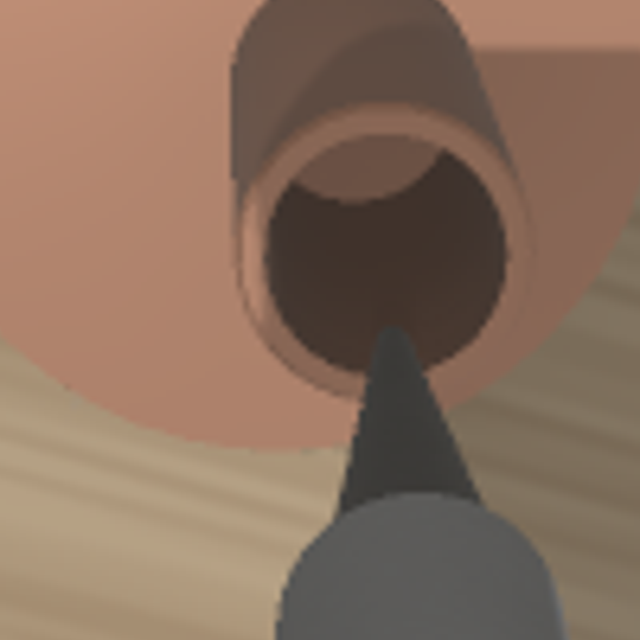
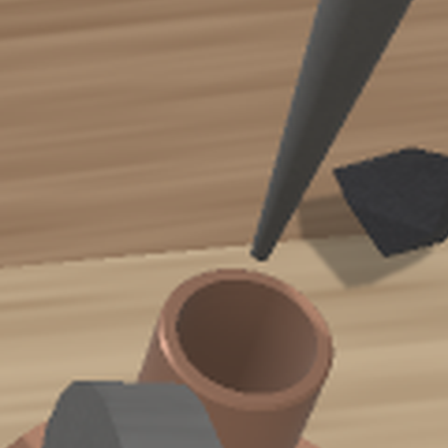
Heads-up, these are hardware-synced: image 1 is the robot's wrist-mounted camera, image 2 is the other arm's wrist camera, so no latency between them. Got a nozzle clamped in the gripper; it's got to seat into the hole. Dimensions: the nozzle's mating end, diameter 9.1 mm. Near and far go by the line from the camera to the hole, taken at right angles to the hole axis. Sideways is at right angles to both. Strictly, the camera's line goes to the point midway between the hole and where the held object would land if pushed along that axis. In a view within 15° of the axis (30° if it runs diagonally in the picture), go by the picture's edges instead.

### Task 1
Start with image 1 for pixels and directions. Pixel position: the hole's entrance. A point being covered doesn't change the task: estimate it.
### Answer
(385, 257)
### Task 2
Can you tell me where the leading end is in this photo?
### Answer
(392, 342)
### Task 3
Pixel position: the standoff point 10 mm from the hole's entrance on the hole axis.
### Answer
(394, 300)
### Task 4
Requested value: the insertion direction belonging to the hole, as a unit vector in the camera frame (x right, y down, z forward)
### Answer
[-0.06, -0.44, 0.89]
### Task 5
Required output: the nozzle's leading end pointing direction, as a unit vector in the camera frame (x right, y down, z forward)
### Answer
[-0.04, -0.44, 0.90]
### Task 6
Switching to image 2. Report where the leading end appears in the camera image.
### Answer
(260, 253)
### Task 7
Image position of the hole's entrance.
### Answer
(246, 335)
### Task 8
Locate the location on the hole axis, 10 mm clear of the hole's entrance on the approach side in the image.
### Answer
(271, 273)
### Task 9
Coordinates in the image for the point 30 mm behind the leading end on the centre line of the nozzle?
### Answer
(348, 38)
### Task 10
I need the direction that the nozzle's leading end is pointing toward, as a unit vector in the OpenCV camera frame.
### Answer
[-0.09, 0.60, 0.79]
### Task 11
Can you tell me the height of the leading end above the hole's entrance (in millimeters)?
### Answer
10.3 mm
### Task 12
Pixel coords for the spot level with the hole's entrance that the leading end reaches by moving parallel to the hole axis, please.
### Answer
(235, 318)
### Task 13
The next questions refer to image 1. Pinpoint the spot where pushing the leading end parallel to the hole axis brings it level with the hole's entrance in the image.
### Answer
(384, 296)
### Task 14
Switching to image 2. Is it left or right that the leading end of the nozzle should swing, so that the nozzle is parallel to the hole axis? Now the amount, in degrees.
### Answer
Right, 1°
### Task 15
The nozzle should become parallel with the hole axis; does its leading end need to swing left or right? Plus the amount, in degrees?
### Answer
Right, 1°
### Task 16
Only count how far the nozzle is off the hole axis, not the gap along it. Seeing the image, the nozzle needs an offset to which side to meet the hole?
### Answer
The right
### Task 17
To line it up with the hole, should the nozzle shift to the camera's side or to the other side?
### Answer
the camera's side
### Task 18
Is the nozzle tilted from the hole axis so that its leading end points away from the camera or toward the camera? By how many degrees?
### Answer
Toward, 1°
